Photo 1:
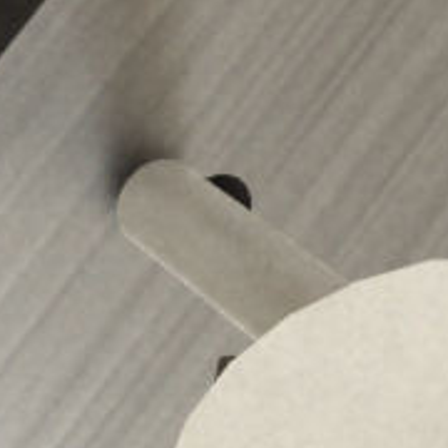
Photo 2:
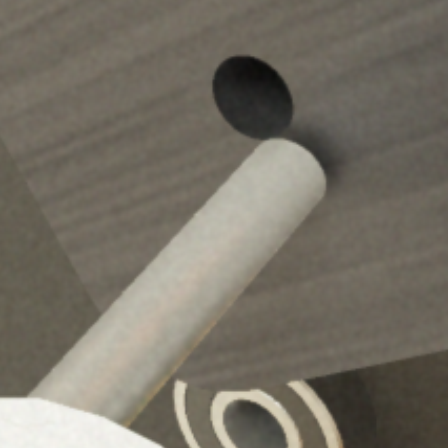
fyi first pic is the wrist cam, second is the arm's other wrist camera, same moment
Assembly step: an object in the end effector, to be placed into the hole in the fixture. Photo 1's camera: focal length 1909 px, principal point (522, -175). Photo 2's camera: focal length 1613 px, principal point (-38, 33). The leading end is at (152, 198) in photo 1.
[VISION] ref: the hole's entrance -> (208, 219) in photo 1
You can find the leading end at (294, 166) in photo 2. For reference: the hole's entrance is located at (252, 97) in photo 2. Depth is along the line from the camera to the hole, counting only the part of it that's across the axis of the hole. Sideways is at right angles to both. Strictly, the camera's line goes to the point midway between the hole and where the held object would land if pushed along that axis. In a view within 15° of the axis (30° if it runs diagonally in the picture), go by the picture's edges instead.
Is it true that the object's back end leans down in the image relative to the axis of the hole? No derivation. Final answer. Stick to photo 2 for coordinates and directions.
Yes
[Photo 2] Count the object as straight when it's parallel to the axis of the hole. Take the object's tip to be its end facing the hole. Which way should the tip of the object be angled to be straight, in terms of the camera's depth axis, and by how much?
Away from the camera, 5.3°
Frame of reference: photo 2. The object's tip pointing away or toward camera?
toward
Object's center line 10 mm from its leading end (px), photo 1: (245, 268)
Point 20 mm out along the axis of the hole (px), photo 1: (428, 412)
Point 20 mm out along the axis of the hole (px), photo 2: (50, 250)
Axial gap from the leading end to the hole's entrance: 0.4 mm
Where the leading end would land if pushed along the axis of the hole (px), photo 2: (297, 164)
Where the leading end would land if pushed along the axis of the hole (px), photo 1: (148, 194)
